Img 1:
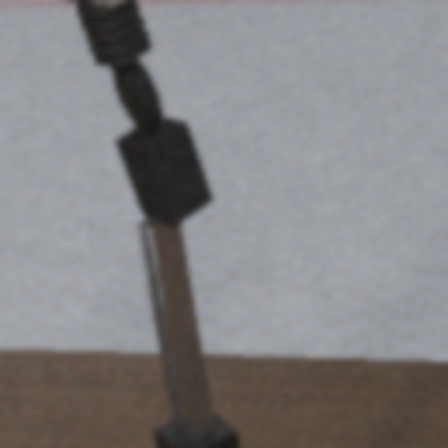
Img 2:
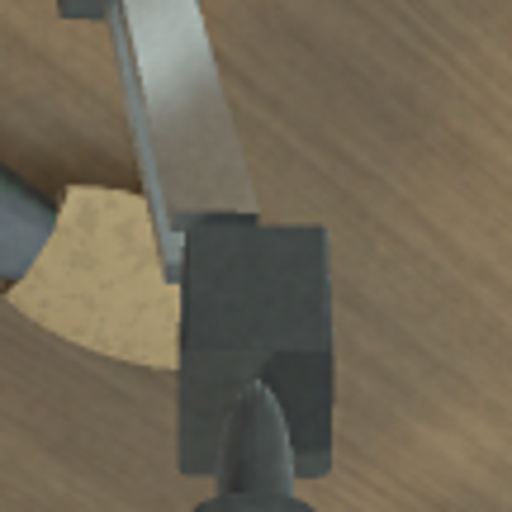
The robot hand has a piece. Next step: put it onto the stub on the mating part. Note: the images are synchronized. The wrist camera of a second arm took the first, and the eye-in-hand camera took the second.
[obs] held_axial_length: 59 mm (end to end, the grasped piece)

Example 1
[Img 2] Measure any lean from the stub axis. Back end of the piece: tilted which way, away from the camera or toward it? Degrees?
Toward the camera, 4°

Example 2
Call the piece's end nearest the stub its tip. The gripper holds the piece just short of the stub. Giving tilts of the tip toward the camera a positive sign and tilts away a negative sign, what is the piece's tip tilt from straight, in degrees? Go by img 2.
-4°

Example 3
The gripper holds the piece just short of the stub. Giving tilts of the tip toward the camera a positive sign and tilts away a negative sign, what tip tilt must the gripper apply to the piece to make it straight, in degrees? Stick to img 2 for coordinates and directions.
+4°

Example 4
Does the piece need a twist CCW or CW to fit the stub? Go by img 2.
It needs a 7° twist CW.

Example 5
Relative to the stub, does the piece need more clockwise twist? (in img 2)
Yes.

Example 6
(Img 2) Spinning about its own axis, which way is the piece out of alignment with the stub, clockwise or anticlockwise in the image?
It's out anticlockwise.

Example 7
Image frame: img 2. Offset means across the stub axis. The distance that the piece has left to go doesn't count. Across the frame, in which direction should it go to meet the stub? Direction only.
left

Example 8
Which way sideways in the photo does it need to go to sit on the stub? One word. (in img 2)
left

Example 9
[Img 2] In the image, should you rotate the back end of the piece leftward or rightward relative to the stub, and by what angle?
Rightward, 9°

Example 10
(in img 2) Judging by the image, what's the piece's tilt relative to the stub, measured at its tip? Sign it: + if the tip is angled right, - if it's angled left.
9°

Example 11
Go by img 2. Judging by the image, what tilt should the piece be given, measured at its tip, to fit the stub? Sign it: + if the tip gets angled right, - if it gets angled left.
-9°

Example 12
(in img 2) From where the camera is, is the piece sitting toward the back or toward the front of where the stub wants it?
back

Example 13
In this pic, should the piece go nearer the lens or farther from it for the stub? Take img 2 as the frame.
Nearer

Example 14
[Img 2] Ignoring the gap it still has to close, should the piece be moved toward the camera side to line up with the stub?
Yes
